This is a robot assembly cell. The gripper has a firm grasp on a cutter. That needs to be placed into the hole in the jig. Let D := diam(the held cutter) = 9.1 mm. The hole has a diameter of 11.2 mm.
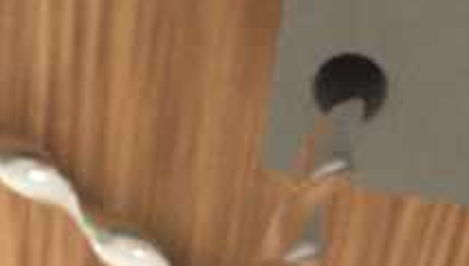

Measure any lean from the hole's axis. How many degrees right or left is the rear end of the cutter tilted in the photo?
7° left.
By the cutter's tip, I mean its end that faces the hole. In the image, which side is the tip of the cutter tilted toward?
Right
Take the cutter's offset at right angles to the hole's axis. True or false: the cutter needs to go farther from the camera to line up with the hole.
False
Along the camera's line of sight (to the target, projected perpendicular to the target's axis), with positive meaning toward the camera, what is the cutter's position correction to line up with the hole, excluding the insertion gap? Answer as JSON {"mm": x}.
{"mm": 4.1}
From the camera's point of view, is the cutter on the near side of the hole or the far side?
The far side.
